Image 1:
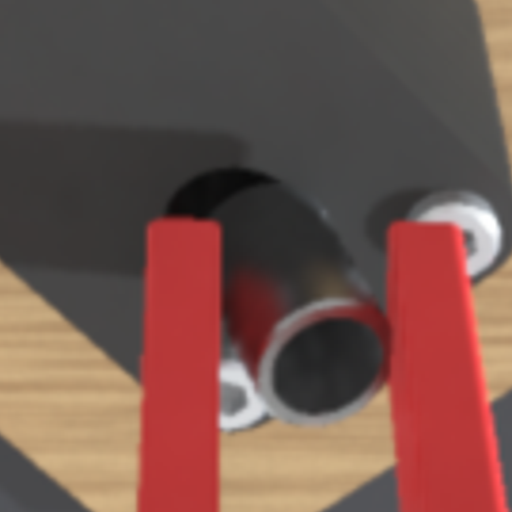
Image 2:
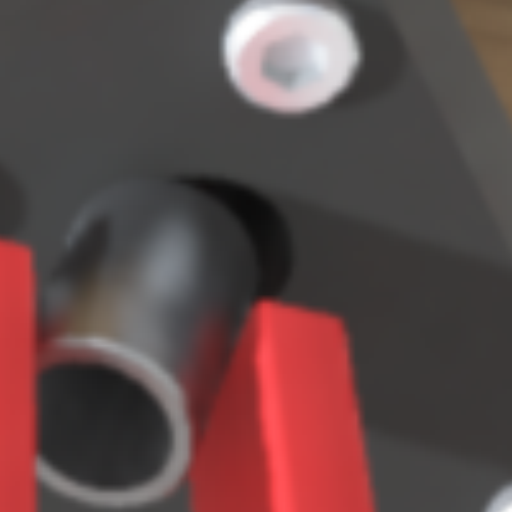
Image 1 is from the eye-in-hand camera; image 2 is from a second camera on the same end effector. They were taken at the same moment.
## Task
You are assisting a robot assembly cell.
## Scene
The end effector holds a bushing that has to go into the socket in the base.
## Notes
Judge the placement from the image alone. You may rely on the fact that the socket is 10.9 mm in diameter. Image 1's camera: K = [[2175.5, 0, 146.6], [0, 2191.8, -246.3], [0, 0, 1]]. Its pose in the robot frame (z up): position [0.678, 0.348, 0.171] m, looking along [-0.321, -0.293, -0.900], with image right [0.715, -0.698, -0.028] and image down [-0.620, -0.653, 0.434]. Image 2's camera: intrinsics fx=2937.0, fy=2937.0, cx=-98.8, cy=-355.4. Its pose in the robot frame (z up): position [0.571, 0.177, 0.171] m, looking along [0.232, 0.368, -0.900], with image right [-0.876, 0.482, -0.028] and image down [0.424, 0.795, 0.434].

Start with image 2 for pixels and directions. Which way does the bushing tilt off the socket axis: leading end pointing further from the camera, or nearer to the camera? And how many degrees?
Further, 3 degrees
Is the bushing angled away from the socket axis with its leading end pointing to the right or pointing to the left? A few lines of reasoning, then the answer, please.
Leading end at [163, 259]
10 mm back along its center line: [118, 370]
If it were straight, that would be at [174, 379]
The difference has a component of 54.2 px to the left
At about 19.28 px/mm, that's 54.2 / 19.28 = 2.8 mm
Its rear end leans asin(2.8 / 10) = 16° that way, so its leading end points to the right
=> Right
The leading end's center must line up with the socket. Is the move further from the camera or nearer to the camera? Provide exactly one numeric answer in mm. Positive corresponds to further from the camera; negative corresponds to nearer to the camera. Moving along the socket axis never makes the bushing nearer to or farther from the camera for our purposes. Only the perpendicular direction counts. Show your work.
Image 2: leading end at [163, 259], socket at [197, 255]
Image 1: leading end at [262, 244], socket at [234, 226]
Let g be the gap along the axis, d the offset away from image 2's camera, and s the offset to the right in image 2
s ≈ -1.8 mm
In image 2 it looks 0.1 mm out along the axis: 0.61 g + 0.79 d + 0.01 s = 0.1
In image 1 it looks 1.4 mm out along the axis: 0.61 g - 0.74 d + 0.28 s = 1.4
Solving: g = 1.7 mm, d = -1.2 mm
=> +1.2
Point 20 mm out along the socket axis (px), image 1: [236, 414]
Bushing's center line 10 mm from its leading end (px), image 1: [305, 325]
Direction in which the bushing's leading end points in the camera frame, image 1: [-0.25, -0.37, 0.89]
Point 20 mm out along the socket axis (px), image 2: [222, 506]
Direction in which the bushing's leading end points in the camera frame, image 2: [0.31, -0.39, 0.86]
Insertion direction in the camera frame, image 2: [0.03, -0.43, 0.90]
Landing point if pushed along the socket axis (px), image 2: [162, 241]
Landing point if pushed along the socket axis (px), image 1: [262, 230]
